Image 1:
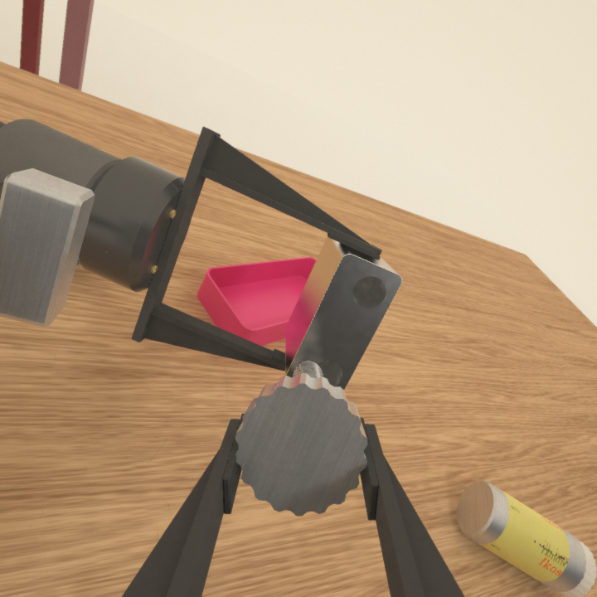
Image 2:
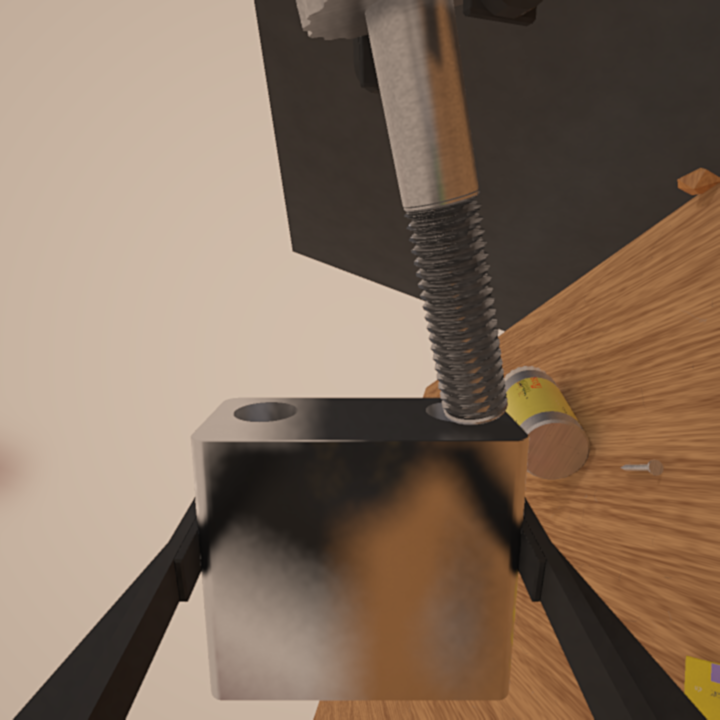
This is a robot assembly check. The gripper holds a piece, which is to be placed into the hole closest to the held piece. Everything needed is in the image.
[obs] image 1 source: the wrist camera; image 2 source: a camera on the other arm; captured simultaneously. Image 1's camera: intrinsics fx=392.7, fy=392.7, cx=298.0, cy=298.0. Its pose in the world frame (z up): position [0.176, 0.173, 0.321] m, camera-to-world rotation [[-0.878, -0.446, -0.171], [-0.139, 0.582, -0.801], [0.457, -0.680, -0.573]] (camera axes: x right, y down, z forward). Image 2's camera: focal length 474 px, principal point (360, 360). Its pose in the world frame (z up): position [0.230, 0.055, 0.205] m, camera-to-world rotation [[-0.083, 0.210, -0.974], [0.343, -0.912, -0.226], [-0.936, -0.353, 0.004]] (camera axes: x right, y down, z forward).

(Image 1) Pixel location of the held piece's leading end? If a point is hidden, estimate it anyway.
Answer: (308, 375)

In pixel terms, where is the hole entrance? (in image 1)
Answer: (326, 374)

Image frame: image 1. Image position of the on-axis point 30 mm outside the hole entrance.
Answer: (333, 406)

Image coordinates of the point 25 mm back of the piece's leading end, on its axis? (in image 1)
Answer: (307, 386)

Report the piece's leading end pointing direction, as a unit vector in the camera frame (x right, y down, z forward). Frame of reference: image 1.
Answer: [0.05, -0.02, 1.00]

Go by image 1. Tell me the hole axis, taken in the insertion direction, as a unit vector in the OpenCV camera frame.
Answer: [-0.03, -0.31, 0.95]

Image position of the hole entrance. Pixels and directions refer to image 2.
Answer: (457, 411)

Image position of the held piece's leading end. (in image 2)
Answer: (475, 408)

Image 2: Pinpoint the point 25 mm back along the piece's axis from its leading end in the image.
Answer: (459, 313)

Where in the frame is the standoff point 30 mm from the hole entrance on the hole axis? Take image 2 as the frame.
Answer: (462, 299)

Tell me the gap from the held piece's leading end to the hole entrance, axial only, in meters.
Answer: 0.0043

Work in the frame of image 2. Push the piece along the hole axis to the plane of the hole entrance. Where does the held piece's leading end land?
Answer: (474, 425)

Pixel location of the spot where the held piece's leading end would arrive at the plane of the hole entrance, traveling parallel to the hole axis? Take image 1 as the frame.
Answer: (307, 371)

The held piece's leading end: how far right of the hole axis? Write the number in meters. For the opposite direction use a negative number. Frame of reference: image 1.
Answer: -0.0100

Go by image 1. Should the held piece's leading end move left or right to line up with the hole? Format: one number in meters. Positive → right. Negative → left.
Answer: 0.0100

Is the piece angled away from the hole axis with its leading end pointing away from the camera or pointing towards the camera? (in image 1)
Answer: Away

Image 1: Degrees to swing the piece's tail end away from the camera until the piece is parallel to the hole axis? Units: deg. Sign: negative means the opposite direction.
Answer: 17

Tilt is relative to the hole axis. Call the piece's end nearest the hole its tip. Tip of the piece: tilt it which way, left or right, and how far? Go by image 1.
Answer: 2° to the left

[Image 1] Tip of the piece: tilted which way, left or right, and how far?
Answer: 2° to the right

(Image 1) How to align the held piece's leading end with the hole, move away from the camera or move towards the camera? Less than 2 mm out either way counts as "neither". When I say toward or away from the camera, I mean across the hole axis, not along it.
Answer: Away

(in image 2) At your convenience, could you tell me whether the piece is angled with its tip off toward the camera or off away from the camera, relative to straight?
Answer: Away

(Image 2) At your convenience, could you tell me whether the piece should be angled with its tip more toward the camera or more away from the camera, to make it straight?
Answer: Toward
